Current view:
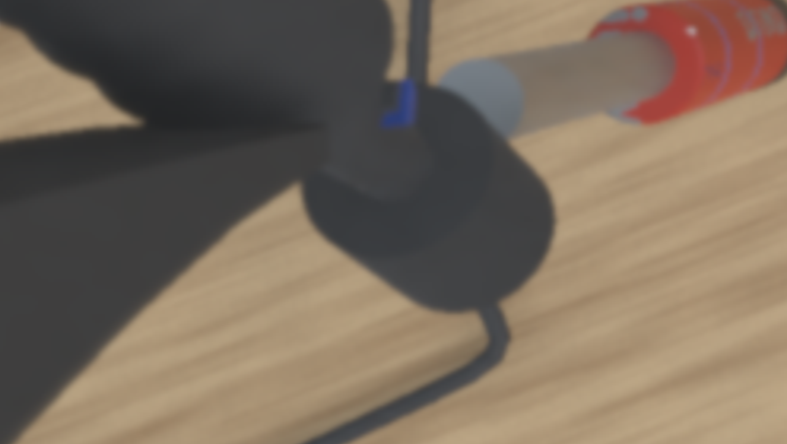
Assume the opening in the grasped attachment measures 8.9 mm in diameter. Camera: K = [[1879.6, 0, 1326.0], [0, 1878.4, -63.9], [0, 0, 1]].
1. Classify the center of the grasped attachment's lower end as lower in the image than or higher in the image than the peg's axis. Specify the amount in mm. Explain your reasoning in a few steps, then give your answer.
Leading end at (470, 232), peg at (478, 103)
Gap along the axis ≈ 3.3 mm
Pushed straight on, it lands at (484, 226)
Its miss has a component of 119.3 px toward the bottom of the picture
Scale that way ≈ 10.86 px/mm
Offset = 119.3 / 10.86 = 11.0 mm
=> 11.0 mm lower
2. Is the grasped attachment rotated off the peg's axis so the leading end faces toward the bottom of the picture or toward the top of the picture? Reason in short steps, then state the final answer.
Leading end at (470, 232)
30 mm back along its center line: (338, 116)
If it were straight, that would be at (317, 295)
The difference has a component of 164.4 px toward the top of the picture
At about 13.29 px/mm, that's 164.4 / 13.29 = 12.4 mm
Its back end leans asin(12.4 / 30) = 24° that way, so its leading end points toward the bottom of the picture
=> down
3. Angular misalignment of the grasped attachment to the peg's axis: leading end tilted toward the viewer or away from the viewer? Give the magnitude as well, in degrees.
9° away
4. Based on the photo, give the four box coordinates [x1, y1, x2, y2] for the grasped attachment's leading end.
[382, 153, 556, 314]
